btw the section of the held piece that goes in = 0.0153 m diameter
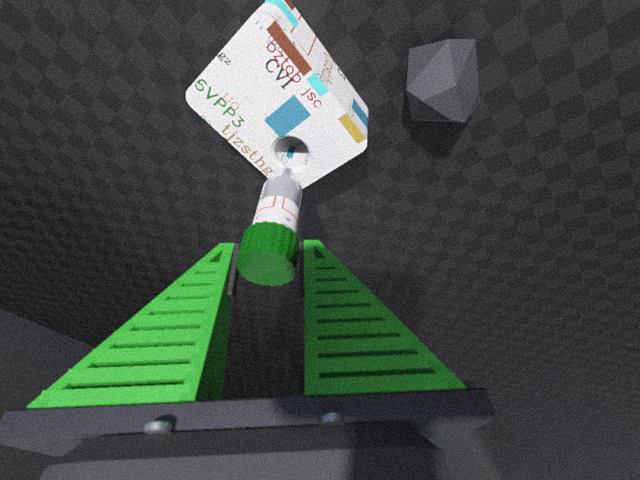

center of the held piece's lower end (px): [287, 170]
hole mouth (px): [290, 154]
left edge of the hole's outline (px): [273, 148]
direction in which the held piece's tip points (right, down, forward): [0.07, -0.75, 0.65]
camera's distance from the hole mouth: 14.8 cm
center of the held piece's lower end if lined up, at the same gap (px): [285, 170]

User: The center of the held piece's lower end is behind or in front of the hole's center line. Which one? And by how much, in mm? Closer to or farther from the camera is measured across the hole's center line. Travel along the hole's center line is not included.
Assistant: 1 mm in front

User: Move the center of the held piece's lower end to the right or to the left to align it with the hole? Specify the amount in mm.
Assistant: 1 mm left

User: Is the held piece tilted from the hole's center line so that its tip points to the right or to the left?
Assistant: left
